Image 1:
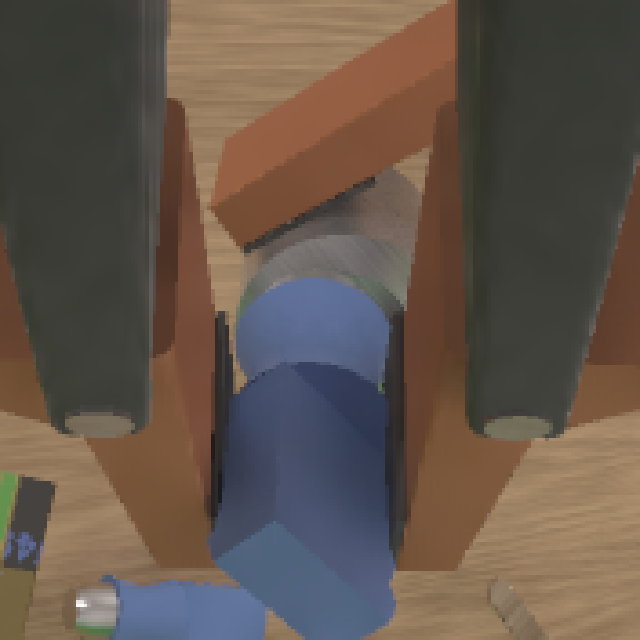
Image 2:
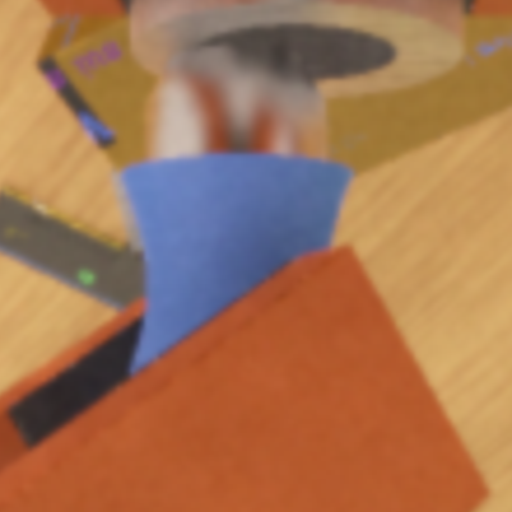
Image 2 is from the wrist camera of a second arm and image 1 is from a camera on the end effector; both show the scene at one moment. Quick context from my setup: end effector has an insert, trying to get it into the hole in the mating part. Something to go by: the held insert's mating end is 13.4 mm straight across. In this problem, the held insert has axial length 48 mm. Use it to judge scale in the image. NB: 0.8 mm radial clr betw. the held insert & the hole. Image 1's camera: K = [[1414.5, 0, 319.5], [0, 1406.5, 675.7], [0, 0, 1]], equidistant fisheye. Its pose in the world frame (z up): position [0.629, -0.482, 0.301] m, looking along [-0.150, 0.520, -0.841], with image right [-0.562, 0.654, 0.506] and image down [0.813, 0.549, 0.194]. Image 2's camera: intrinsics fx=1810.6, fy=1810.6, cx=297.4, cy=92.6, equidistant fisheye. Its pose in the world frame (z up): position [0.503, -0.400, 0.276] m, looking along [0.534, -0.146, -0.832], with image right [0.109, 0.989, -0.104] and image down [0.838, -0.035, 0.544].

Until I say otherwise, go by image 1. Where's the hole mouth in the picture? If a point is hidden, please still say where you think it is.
(343, 331)
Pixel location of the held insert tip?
(316, 306)
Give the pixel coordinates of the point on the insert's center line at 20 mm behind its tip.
(311, 406)
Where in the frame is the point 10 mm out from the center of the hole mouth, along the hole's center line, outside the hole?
(344, 375)
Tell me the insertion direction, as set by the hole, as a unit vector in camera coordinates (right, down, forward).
[0.00, -0.69, 0.73]
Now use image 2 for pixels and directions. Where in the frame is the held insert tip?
(235, 61)
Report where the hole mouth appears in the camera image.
(296, 54)
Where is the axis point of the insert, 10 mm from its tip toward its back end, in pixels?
(236, 194)
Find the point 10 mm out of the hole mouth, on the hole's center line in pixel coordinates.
(296, 186)
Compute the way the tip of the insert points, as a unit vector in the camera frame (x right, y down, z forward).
[-0.02, -0.97, 0.22]
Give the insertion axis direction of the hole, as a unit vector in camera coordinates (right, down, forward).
[0.00, -0.96, 0.26]
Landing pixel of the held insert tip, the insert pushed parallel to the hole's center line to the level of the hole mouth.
(235, 56)
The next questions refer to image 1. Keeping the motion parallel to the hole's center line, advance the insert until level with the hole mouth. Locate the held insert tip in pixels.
(316, 304)
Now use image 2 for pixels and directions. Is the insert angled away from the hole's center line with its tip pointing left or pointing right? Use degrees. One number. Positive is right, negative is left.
-1
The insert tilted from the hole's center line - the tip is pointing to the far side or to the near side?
near side
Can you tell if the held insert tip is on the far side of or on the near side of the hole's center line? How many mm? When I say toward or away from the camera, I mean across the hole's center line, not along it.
1 mm to the far side
